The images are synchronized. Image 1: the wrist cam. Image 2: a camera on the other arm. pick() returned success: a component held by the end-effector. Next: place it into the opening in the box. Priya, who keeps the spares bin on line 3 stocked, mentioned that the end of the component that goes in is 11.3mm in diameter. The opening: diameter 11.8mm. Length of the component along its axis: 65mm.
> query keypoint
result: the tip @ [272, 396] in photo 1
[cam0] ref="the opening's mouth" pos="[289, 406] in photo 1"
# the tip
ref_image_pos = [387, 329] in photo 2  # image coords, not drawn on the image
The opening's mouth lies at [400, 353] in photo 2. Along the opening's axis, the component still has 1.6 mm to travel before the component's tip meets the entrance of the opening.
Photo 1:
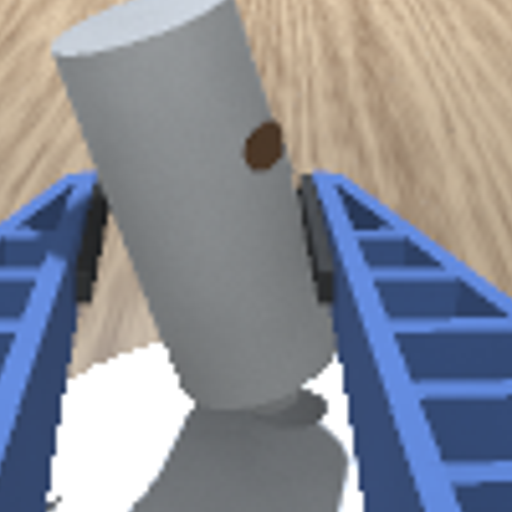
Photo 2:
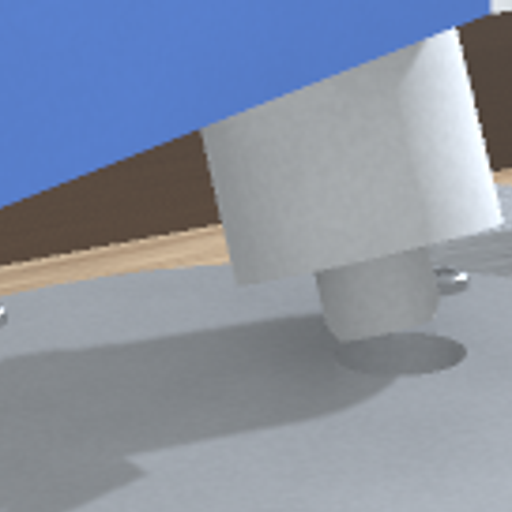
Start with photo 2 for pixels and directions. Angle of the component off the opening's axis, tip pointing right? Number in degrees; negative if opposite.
12

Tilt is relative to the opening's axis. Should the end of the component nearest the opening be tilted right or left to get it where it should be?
left

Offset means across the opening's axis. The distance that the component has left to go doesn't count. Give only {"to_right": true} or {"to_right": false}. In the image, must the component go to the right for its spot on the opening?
{"to_right": true}

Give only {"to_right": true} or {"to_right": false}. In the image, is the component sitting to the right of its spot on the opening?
{"to_right": false}

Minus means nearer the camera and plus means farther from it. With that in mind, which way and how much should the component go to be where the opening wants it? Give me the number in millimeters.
-2 mm

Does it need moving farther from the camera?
No.

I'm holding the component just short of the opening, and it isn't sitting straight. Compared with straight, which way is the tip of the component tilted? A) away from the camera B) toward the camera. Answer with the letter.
B

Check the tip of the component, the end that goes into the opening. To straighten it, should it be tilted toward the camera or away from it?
Away from it
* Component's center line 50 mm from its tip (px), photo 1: [173, 111]
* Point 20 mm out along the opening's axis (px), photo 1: [293, 294]
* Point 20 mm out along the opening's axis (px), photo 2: [394, 148]
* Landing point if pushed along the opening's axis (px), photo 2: [387, 345]
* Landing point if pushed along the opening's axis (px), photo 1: [272, 404]

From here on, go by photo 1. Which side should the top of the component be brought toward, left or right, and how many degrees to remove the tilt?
Right, 18°

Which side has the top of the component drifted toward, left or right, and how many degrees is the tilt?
Left, 18°

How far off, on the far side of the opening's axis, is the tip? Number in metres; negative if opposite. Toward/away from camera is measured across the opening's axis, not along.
0.000
